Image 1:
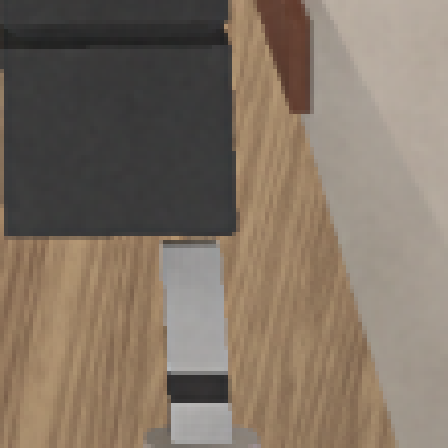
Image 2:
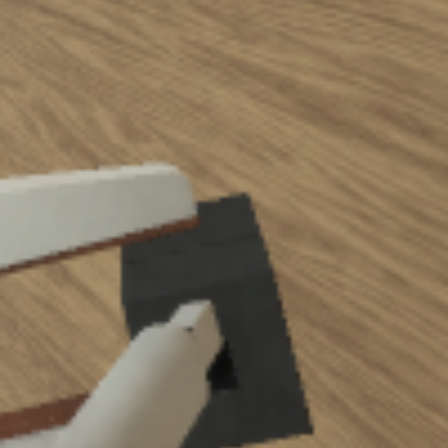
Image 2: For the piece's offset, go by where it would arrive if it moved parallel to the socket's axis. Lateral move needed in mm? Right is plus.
0.7 mm

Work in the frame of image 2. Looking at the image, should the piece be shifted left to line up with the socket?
No

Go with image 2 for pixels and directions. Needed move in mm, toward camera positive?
-6.2 mm

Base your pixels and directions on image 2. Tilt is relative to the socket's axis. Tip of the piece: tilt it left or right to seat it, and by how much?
Left by 16°

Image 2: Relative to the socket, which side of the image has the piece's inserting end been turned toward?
Right

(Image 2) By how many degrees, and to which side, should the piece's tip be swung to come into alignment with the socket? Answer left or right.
16 degrees, left
